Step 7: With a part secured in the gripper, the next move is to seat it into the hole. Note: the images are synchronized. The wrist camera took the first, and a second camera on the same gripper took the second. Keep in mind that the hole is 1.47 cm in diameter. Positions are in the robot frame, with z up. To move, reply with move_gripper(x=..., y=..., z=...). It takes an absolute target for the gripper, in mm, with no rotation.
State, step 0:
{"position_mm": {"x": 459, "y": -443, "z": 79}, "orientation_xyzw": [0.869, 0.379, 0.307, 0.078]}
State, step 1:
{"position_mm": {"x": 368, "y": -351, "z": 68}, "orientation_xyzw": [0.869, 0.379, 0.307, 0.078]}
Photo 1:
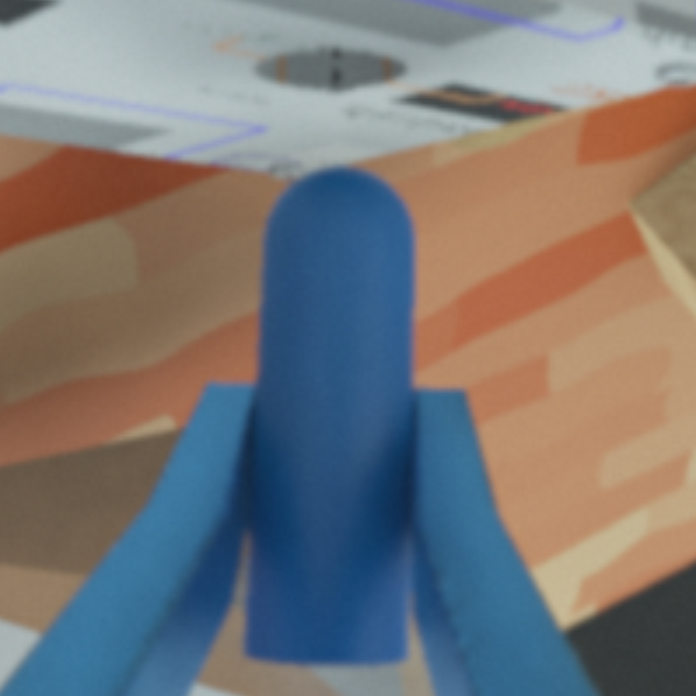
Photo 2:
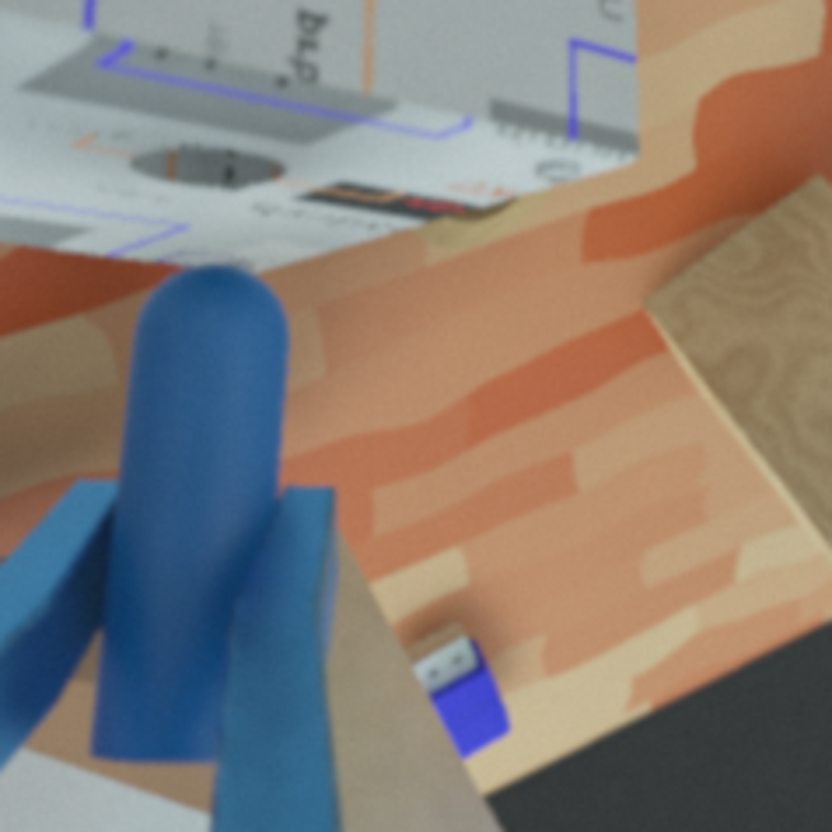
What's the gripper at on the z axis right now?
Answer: 68 mm

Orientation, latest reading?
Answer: [0.869, 0.379, 0.307, 0.078]

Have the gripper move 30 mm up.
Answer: move_gripper(x=368, y=-351, z=98)
